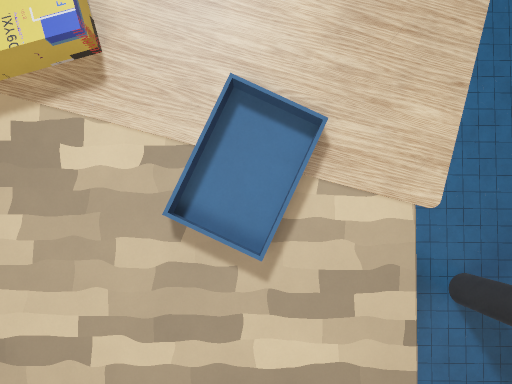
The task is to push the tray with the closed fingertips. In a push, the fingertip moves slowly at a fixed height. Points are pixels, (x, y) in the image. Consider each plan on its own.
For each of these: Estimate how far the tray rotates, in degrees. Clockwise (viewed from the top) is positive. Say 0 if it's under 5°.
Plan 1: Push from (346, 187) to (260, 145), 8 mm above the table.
-26
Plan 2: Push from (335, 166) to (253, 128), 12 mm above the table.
-35
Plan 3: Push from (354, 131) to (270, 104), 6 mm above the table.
-28
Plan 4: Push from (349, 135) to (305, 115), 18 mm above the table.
-12
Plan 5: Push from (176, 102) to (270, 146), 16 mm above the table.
39
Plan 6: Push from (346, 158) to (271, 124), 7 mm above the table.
-28
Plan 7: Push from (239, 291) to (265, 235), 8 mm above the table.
-13
